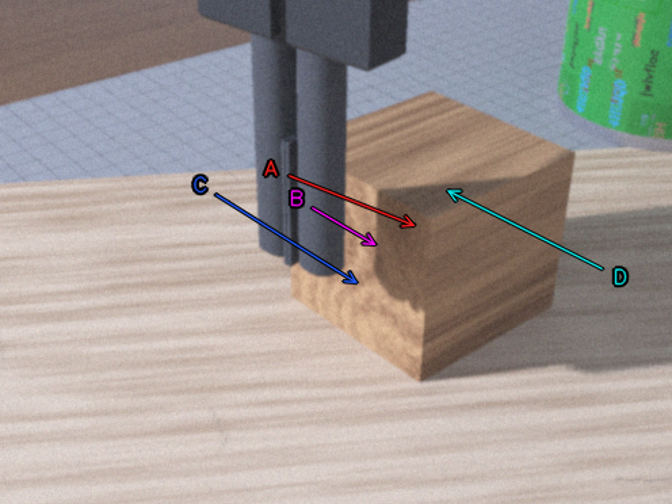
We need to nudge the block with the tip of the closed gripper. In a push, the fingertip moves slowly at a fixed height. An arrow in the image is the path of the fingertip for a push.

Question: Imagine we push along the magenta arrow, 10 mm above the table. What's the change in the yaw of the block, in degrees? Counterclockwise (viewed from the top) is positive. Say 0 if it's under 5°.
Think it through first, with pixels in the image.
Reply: The push goes from (312, 207) to (374, 244).
In the image, it goes mostly right.
The center of mass is at (426, 228). Projected to the push's height, it's at (423, 269).
The push's line passes through the center of mass.
Pushing right, through the center of mass, slides it with almost no turn.
Answer: 0
